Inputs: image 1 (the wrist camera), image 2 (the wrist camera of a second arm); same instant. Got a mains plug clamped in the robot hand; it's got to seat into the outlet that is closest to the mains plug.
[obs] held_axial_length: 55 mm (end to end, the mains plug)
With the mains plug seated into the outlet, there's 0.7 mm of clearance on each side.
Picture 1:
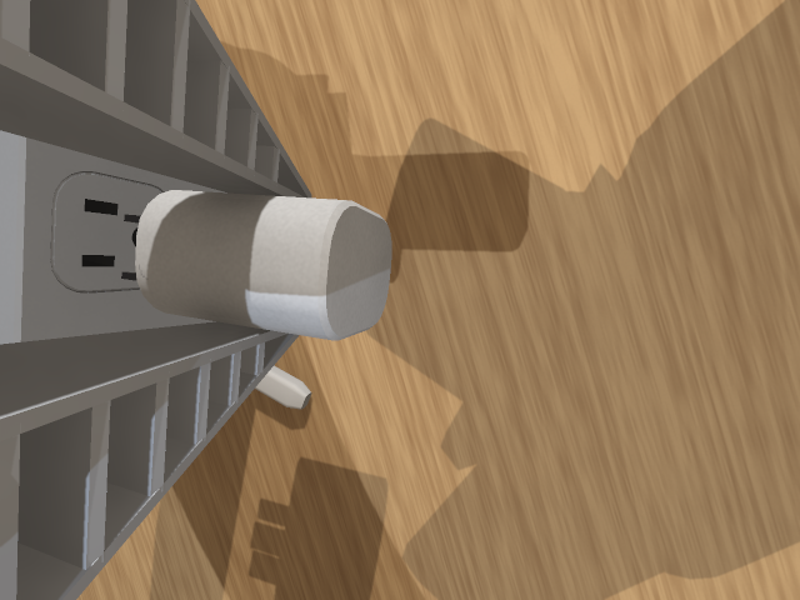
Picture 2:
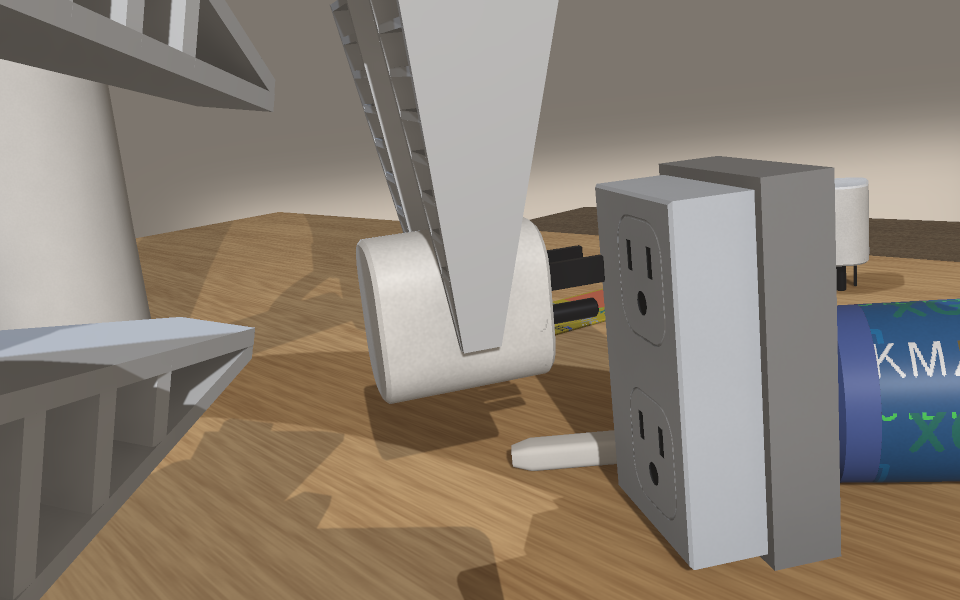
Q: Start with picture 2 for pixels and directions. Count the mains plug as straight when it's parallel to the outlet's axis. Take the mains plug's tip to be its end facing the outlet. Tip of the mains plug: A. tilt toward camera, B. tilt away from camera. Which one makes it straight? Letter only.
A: A

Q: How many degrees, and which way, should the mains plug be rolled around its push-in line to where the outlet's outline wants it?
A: 2° counterclockwise.

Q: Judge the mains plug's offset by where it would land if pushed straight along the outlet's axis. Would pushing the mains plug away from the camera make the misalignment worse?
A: Yes

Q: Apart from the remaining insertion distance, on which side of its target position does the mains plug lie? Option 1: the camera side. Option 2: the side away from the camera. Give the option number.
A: 2

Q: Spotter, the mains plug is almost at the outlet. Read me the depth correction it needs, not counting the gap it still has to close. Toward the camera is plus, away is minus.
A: +1.4 mm

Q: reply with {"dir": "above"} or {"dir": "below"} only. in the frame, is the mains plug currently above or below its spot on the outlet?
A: {"dir": "above"}
